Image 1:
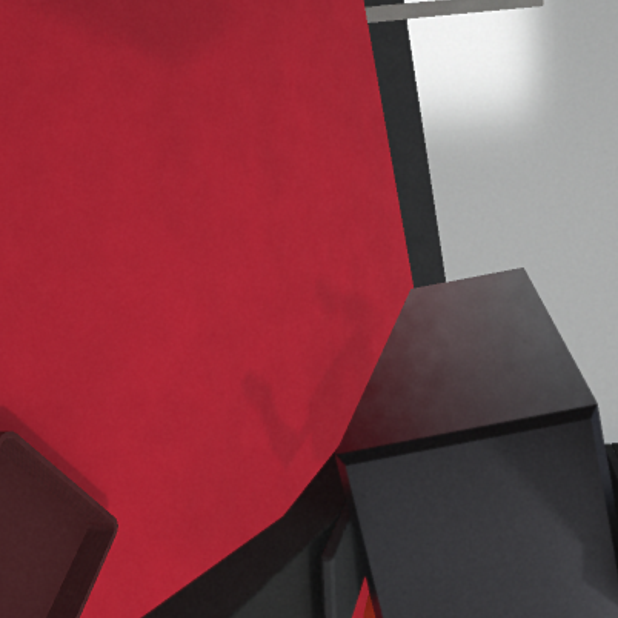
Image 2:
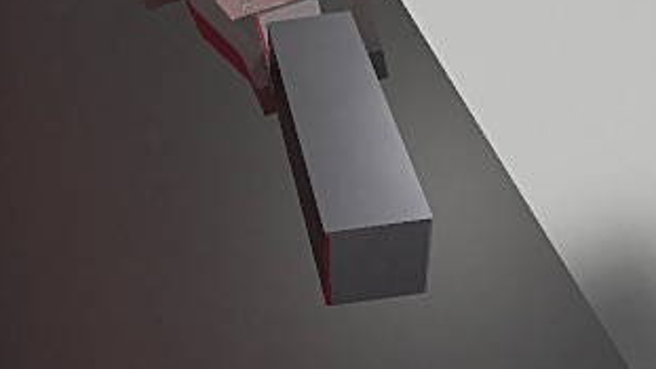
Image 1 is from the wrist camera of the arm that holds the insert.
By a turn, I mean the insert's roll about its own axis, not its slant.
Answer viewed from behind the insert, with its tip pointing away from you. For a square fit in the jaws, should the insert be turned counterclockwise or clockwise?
clockwise

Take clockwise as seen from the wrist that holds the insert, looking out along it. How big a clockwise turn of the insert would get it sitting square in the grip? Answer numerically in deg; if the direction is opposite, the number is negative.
10.8

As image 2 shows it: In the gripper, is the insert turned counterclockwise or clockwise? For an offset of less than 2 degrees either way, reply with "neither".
clockwise

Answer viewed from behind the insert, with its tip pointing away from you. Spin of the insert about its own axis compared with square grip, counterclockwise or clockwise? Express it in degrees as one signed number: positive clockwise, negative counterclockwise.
-10.8
